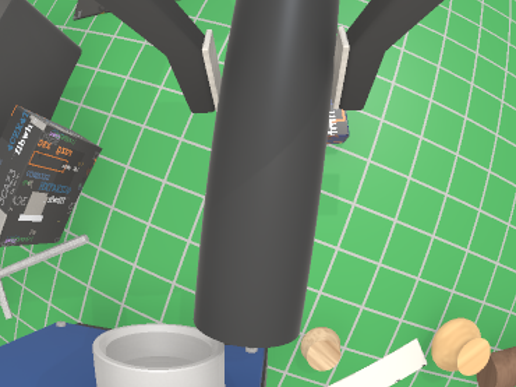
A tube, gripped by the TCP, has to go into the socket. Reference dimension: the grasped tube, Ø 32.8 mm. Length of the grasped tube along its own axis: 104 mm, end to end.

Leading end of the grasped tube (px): (246, 323)
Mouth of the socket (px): (158, 342)
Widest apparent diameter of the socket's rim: 106 px
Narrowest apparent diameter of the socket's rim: 38 px
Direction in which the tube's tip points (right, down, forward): [-0.13, 0.99, 0.05]
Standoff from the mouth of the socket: 7 mm
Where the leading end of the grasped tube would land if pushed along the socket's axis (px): (246, 343)
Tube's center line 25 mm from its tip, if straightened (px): (248, 243)
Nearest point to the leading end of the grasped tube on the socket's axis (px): (157, 322)

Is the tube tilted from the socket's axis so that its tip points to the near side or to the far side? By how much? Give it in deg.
6 deg to the far side

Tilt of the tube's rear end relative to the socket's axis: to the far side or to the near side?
Near side

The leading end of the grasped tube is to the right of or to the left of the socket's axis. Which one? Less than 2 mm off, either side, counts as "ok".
Right

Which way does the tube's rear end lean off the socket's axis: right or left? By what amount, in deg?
4 deg right

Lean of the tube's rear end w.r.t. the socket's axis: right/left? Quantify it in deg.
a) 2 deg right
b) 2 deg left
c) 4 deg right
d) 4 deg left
c
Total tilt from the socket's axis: 8 deg
